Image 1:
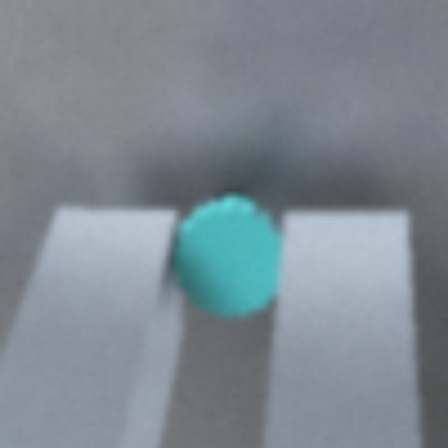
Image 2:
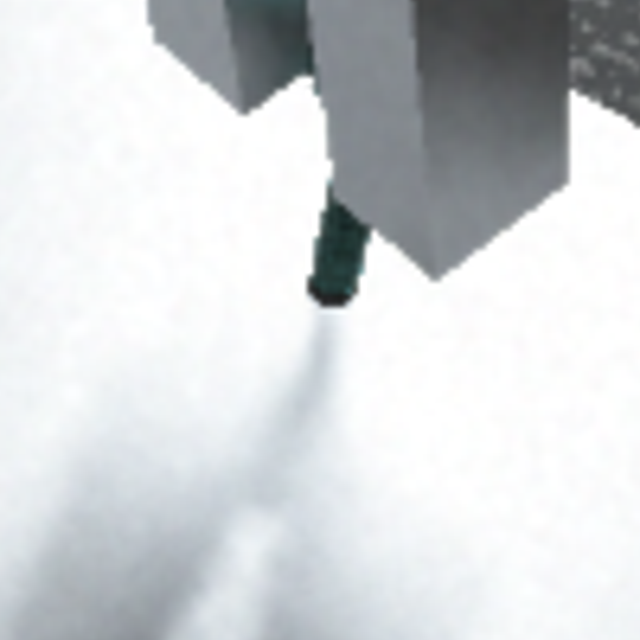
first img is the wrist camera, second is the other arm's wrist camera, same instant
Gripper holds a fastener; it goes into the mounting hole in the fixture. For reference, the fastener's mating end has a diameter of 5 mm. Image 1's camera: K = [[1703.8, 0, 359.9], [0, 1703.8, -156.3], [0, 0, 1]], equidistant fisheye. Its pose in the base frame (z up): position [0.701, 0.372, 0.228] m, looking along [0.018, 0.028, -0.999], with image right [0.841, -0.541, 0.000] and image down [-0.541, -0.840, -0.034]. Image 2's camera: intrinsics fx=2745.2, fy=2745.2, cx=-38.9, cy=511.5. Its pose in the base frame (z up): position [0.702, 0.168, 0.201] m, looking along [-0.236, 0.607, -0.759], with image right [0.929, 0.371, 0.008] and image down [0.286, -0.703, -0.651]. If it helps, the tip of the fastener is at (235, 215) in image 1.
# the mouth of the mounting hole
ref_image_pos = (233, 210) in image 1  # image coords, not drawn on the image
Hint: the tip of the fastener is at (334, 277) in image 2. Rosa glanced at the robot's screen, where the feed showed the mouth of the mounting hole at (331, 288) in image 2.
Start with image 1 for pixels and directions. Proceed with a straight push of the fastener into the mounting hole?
Not yet. Tilt the fastener's back end 3° to the left, pivoting on its tip. Then push it straight in.
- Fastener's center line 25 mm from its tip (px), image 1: (230, 256)
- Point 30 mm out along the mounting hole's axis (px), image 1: (212, 261)
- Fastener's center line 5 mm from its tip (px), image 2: (343, 239)
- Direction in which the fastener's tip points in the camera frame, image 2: [-0.04, 0.62, 0.78]
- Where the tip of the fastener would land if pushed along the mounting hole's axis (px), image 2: (332, 292)
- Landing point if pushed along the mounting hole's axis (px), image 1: (237, 212)
